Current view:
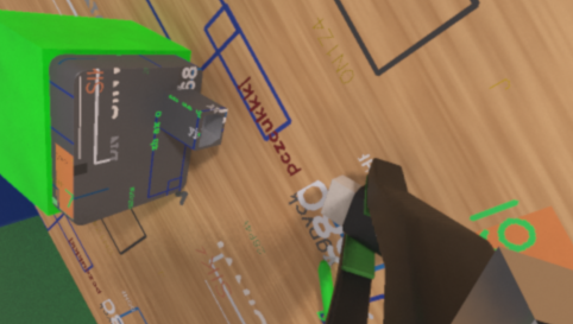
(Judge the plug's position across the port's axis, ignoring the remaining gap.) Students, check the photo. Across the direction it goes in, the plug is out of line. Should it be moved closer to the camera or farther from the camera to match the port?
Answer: Farther
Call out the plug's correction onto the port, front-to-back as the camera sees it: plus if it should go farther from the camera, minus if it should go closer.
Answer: +3.5 mm
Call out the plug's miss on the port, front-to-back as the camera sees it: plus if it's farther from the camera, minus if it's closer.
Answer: -3.5 mm
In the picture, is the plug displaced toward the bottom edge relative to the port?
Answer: No
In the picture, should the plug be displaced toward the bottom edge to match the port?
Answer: Yes
